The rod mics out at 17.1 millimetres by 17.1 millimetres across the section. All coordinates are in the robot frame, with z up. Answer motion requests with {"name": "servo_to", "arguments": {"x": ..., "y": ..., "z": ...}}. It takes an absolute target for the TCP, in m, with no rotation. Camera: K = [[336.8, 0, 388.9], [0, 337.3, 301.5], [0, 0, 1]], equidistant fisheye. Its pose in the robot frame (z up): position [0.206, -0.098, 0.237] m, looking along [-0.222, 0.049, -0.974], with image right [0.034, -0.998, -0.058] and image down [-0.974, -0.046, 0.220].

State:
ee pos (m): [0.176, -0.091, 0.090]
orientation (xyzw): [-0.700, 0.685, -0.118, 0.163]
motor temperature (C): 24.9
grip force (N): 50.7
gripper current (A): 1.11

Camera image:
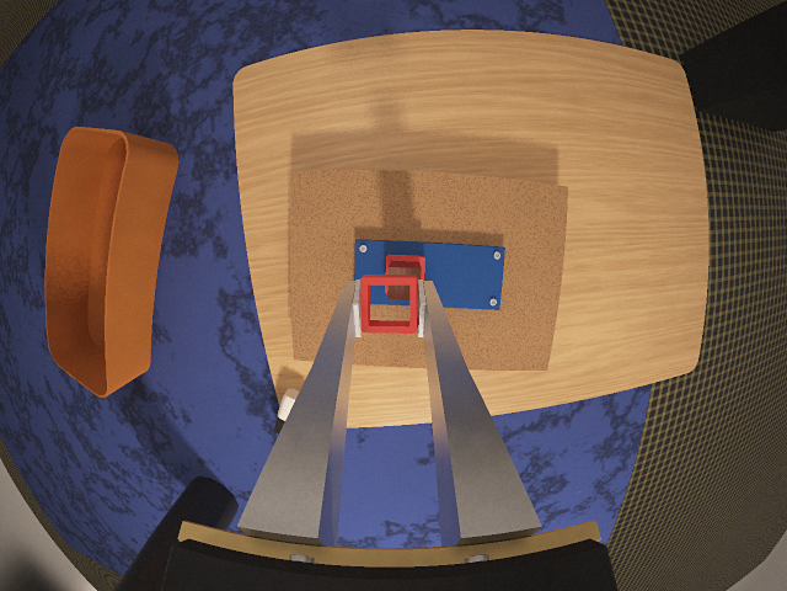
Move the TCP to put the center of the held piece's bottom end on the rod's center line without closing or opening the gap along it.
{"name": "servo_to", "arguments": {"x": 0.179, "y": -0.097, "z": 0.090}}
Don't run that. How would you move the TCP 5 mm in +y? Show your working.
Now at [0.176, -0.091, 0.090]
Move by [0.000, 0.005, 0.000]
x: 0.176 + 0.000 = 0.176
y: -0.091 + 0.005 = -0.086
z: 0.090 + 0.000 = 0.090
Final answer: {"name": "servo_to", "arguments": {"x": 0.176, "y": -0.086, "z": 0.090}}
